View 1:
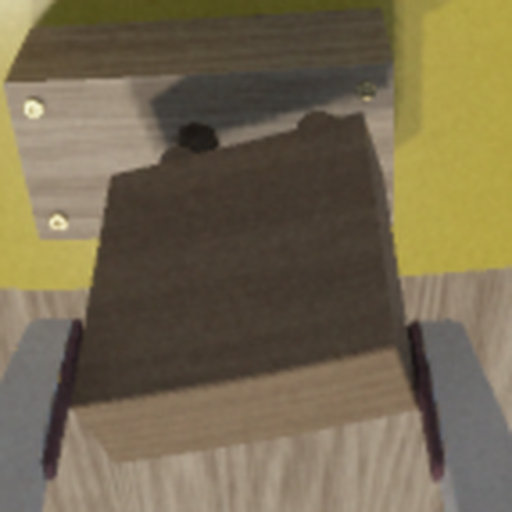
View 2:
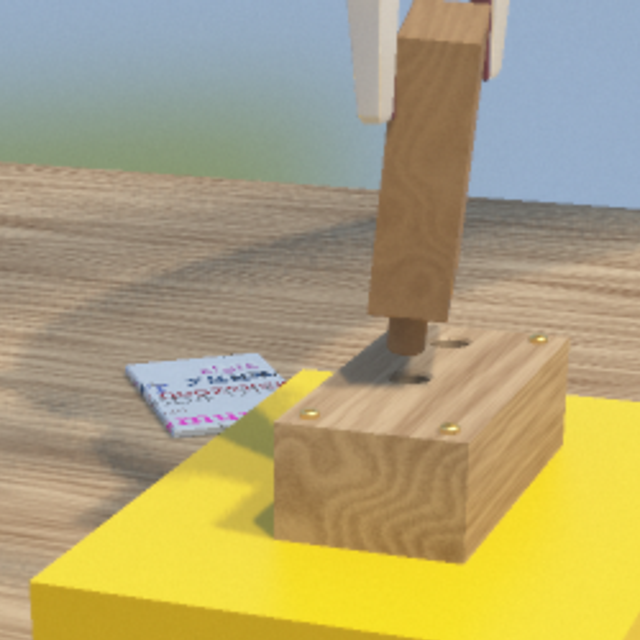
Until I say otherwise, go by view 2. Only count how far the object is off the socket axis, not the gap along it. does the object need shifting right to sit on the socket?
yes

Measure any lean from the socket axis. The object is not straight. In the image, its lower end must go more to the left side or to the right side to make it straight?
right

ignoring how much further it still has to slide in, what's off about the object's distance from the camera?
it's too close

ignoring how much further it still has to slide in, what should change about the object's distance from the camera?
make it farther

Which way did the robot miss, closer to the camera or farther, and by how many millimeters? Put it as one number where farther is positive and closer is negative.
-2.0 mm
